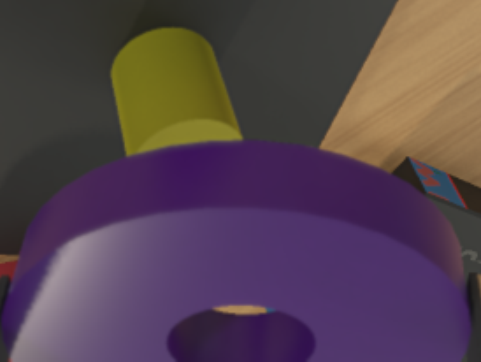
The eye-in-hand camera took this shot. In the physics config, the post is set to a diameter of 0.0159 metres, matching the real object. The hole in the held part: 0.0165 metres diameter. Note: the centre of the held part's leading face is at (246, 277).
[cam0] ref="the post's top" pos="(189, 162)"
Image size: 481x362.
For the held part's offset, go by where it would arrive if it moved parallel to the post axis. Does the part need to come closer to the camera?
No.
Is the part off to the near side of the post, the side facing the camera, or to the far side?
near
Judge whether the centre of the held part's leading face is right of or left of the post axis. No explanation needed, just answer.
right
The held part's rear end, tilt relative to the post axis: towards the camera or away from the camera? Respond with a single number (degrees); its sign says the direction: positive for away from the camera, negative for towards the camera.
3
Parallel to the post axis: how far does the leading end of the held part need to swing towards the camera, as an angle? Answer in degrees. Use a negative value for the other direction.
-3
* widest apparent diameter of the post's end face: 118 px
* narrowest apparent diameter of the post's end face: 78 px
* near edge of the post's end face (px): (177, 123)
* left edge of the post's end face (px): (132, 180)
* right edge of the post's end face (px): (244, 144)
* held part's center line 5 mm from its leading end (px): (243, 317)
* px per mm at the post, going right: 7.5
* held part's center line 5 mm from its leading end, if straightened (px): (257, 313)
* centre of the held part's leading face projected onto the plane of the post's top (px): (205, 137)
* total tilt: 18 degrees
